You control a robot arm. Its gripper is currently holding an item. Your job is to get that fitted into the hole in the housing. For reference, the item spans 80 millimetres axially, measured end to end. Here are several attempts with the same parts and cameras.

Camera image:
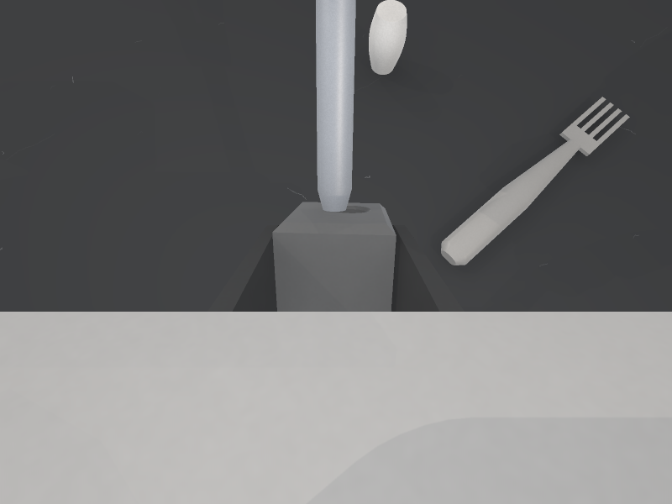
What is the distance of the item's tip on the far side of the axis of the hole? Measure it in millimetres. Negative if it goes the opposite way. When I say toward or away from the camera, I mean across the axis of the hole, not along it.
-1.7

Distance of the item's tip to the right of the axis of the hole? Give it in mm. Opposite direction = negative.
-5.0

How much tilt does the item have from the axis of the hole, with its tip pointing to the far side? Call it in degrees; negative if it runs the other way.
0

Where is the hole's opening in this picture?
(350, 209)

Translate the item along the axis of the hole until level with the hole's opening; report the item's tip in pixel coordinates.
(334, 210)

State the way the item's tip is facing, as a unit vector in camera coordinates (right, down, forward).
[-0.01, 0.95, 0.31]

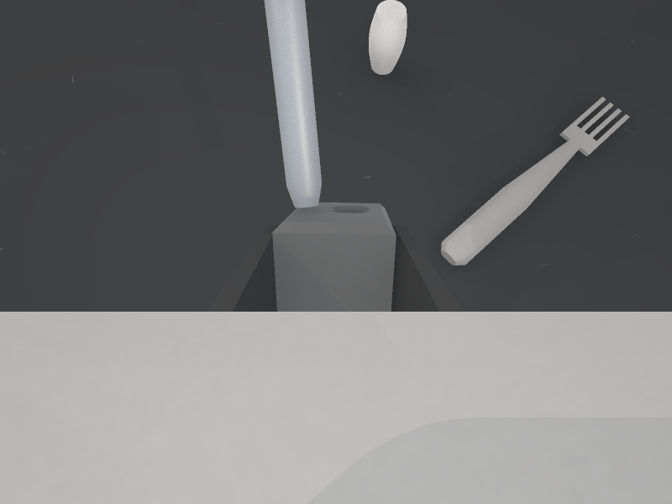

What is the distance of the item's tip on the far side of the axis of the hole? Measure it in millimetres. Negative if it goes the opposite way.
-4.1

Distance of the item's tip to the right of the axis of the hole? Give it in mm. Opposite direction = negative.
-13.4

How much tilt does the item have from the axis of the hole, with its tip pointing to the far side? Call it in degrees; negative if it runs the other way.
-3

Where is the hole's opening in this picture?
(350, 209)

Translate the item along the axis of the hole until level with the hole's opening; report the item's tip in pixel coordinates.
(306, 211)

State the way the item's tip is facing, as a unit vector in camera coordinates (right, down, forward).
[0.08, 0.96, 0.26]

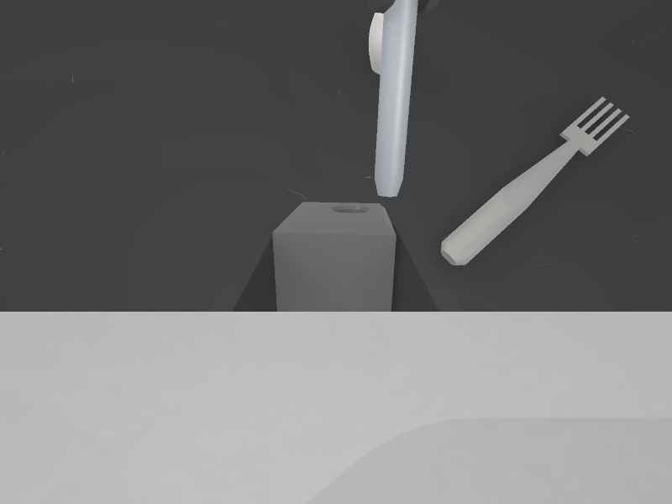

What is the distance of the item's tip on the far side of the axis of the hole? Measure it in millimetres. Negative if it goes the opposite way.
22.7

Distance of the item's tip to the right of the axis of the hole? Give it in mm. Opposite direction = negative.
12.2

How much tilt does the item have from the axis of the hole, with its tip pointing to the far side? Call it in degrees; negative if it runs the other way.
1

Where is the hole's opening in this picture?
(350, 209)

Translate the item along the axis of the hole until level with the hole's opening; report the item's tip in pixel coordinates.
(387, 198)

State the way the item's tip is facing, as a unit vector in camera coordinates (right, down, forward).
[-0.02, 0.94, 0.34]

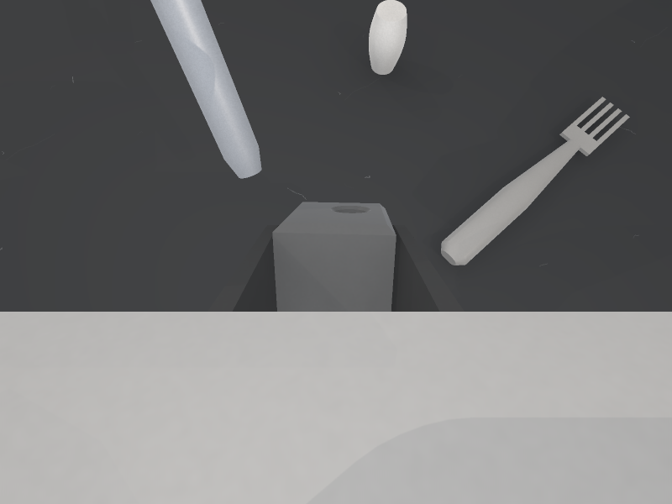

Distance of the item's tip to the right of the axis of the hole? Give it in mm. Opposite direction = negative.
-30.0

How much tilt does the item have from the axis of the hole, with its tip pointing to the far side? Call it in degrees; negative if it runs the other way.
14

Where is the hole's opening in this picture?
(350, 209)

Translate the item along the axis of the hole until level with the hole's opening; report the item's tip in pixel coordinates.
(252, 210)

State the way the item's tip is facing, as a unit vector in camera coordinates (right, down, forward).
[0.26, 0.81, 0.53]

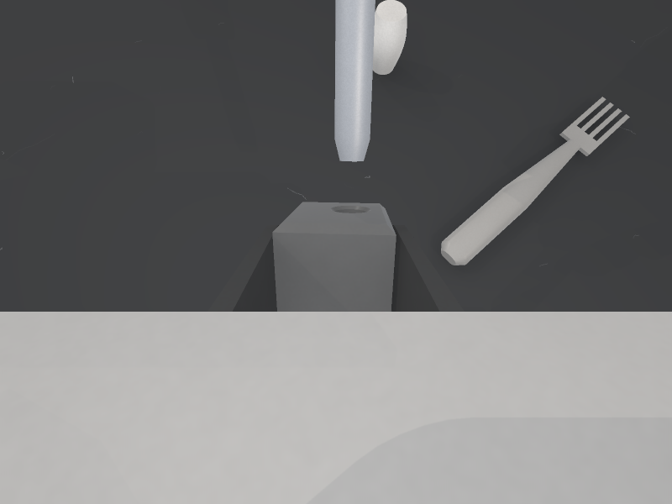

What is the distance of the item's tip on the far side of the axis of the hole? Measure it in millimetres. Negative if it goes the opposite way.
0.0

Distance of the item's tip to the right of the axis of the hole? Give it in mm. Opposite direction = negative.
0.0

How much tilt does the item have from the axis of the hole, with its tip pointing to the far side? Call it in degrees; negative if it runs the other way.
0

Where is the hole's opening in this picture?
(350, 209)

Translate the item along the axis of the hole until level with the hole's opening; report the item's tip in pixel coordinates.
(350, 209)

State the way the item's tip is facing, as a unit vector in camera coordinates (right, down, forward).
[-0.01, 0.95, 0.31]

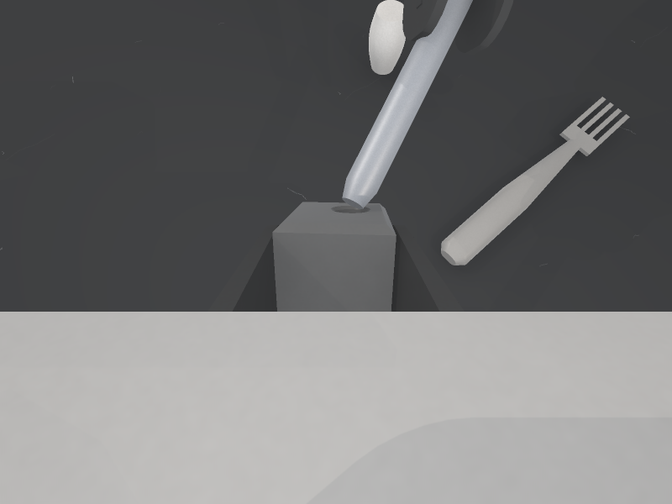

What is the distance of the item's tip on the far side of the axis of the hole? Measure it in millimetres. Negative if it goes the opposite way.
-2.1

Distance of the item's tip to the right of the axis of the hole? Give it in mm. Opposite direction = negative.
0.5

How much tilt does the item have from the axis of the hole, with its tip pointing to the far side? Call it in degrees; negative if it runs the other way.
-24

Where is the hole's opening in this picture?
(350, 209)

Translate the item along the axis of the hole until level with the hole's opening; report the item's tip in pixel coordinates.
(352, 210)

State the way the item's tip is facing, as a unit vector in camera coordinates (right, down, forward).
[-0.45, 0.89, -0.07]

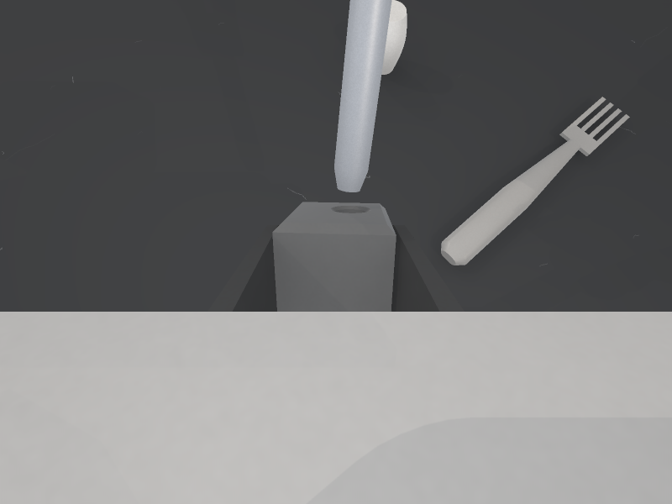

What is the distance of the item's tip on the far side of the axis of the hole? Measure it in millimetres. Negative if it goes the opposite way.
1.8

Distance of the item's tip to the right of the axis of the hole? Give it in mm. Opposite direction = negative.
-0.8

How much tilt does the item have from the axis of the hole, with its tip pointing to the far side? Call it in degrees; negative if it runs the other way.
7

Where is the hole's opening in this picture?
(350, 209)

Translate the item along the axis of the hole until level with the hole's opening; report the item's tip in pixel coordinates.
(348, 208)

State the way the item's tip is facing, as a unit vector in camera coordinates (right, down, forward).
[-0.10, 0.90, 0.43]

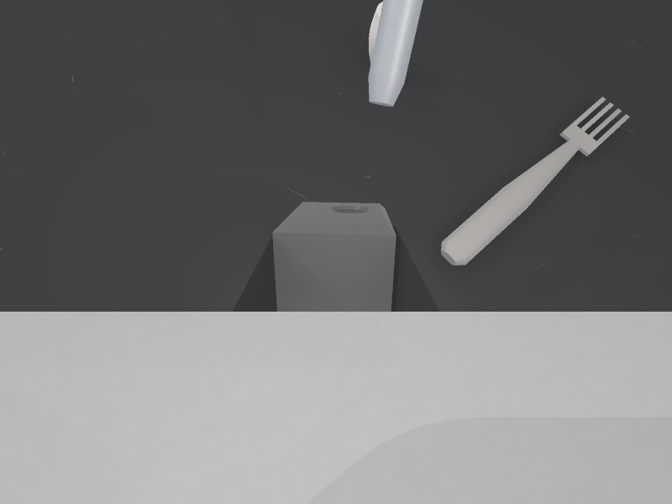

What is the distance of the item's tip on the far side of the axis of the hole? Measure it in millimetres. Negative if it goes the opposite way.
3.1

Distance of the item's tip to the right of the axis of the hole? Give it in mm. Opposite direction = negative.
8.1

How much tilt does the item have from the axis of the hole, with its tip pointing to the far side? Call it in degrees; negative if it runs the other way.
1

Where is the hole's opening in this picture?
(350, 209)

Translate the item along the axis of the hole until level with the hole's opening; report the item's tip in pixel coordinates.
(376, 208)

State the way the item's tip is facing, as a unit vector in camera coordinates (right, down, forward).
[-0.18, 0.93, 0.33]
